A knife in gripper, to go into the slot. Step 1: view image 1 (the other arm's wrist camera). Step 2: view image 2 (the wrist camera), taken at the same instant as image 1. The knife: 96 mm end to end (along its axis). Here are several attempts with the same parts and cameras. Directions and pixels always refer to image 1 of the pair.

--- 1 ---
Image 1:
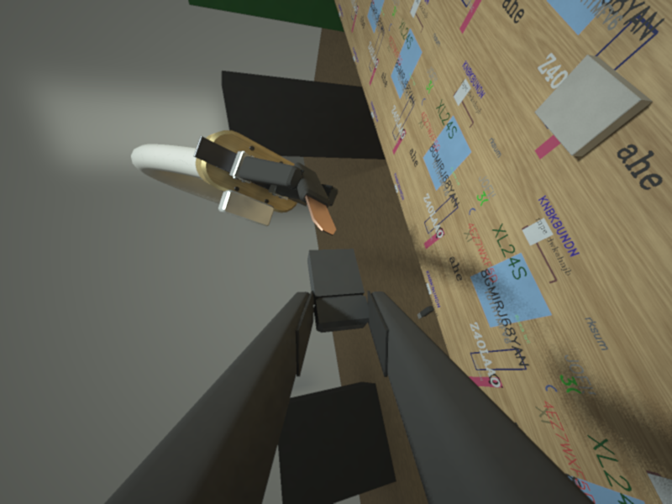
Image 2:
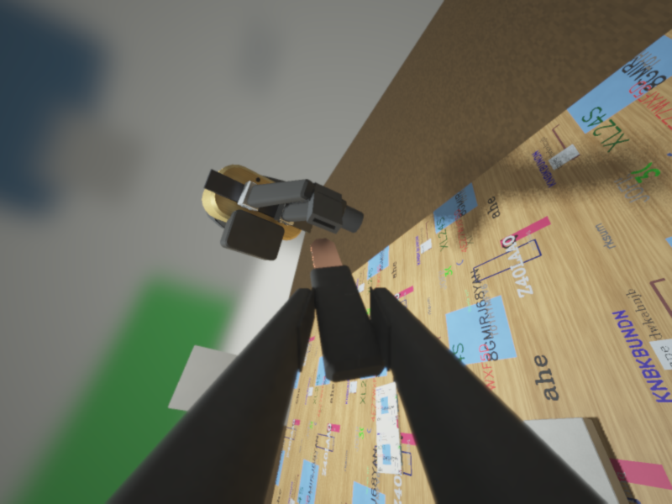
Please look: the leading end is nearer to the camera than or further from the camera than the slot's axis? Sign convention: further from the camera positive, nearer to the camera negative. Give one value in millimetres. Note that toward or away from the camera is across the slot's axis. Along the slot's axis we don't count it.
-4
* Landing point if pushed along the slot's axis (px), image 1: (330, 249)
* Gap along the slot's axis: 11 mm

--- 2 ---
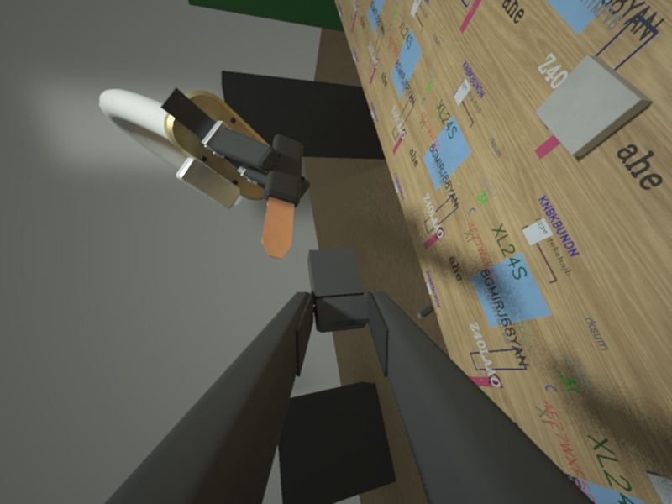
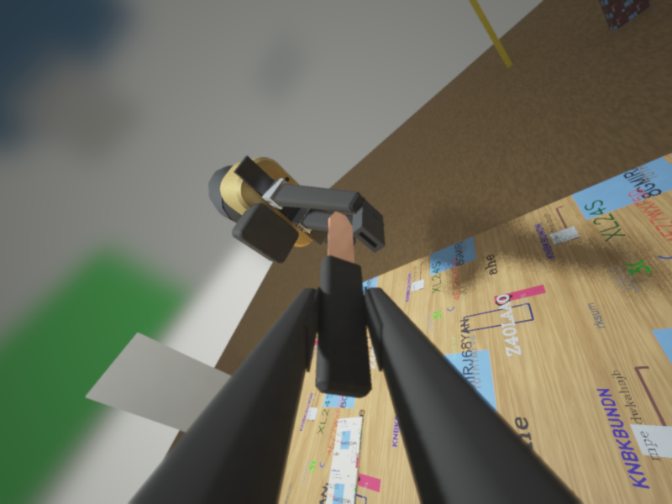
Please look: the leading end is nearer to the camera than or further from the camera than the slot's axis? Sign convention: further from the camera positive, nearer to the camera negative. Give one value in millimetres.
-2
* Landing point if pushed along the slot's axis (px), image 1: (275, 258)
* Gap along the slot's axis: 1 mm

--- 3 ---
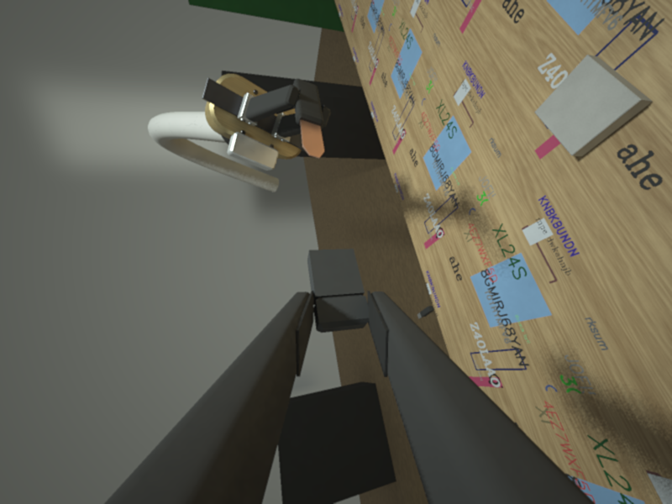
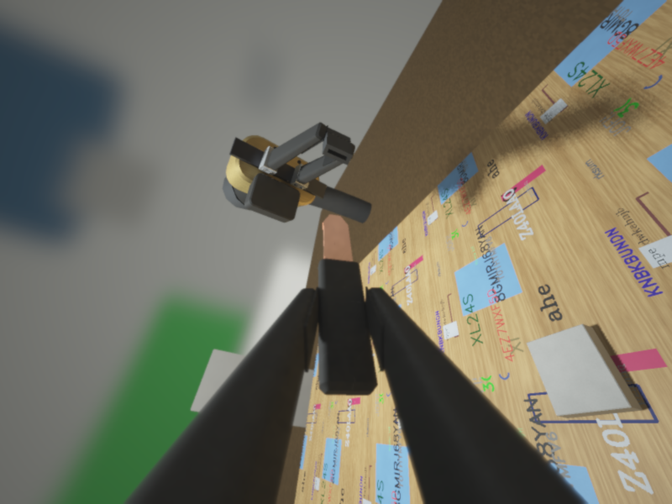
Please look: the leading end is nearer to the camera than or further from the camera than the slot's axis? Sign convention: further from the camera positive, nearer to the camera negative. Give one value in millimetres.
-6
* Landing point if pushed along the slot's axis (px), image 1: (332, 246)
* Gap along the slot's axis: 70 mm
